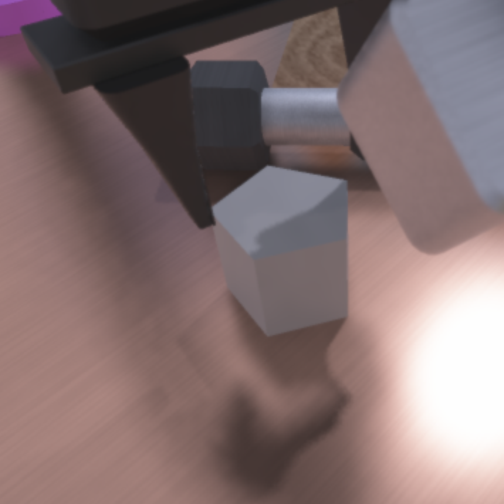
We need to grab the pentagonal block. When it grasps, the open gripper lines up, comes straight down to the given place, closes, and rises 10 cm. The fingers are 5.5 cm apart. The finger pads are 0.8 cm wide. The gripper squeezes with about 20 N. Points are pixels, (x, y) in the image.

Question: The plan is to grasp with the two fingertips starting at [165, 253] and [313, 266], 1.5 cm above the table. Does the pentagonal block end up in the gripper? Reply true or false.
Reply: false
